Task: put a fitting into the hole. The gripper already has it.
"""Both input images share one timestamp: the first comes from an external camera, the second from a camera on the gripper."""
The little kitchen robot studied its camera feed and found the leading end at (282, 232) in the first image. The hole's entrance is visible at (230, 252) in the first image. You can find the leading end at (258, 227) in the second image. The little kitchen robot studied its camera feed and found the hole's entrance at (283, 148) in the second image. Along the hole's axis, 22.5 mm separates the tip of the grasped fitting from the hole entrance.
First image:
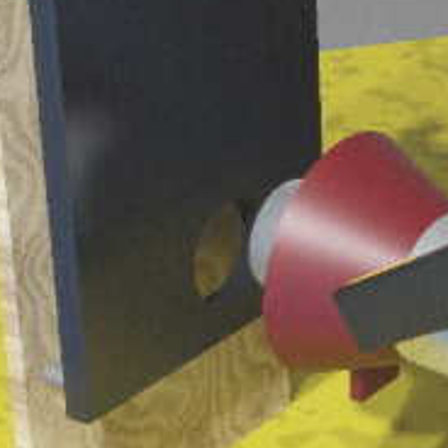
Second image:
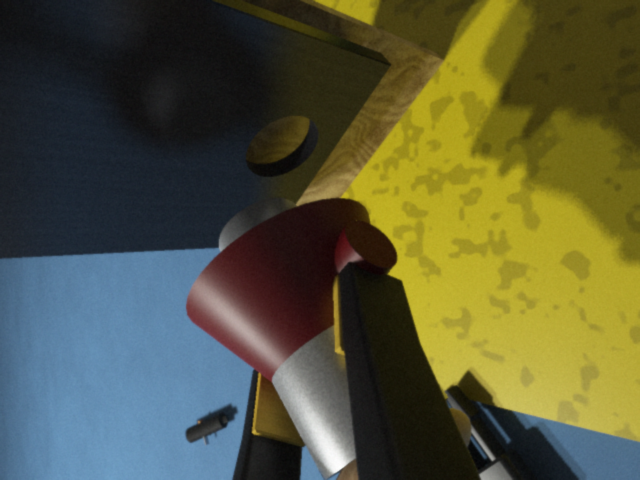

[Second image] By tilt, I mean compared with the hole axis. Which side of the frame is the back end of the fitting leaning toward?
Right
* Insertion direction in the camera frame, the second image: [-0.46, -0.76, 0.46]
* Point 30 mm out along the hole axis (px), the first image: (343, 286)

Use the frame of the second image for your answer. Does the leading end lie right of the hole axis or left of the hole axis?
Left

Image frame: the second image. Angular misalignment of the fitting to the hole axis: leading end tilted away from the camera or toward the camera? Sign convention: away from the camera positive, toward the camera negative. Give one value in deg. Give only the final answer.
-2

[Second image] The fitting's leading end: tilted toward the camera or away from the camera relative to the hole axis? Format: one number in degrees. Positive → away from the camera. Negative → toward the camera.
-2

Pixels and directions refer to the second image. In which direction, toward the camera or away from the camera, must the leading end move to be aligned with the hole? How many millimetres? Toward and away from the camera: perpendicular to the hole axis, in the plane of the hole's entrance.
Away, 4.2 mm
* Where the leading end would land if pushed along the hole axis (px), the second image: (227, 169)
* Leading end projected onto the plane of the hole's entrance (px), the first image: (196, 207)

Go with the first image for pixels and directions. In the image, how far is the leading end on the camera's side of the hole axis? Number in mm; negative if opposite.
+16.3

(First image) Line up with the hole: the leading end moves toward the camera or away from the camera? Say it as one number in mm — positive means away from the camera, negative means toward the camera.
+16.3
